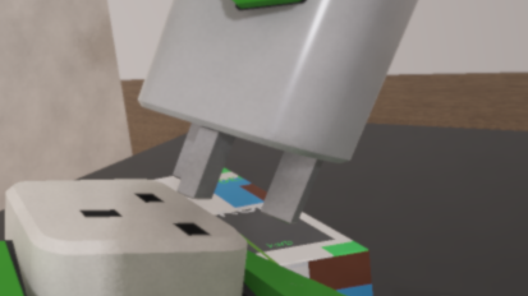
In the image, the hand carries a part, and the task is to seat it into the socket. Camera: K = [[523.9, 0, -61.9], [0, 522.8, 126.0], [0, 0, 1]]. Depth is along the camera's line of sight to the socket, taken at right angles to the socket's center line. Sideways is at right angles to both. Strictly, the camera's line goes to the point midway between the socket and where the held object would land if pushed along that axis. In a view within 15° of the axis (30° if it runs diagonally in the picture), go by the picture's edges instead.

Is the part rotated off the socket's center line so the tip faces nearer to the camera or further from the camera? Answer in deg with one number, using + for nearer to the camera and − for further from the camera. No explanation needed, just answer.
7.0
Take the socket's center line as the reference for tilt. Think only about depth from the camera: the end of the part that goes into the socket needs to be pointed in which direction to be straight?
Away from the camera
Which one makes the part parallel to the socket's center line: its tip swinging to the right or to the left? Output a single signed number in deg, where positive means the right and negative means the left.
13.9
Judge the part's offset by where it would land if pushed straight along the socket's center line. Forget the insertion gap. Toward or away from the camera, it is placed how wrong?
Too much toward the camera
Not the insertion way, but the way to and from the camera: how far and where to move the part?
1.7 mm farther from the camera
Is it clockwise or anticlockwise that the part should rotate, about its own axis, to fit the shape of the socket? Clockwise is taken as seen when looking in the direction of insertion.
Clockwise
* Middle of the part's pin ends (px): [210, 197]
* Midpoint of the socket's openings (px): [130, 212]
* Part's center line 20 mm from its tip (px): [242, 114]
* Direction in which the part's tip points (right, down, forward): [-0.26, 0.95, 0.18]
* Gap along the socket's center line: 6.7 mm
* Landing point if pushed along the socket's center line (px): [207, 225]
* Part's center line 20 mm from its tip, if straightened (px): [218, 111]
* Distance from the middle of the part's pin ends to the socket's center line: 17.0 mm
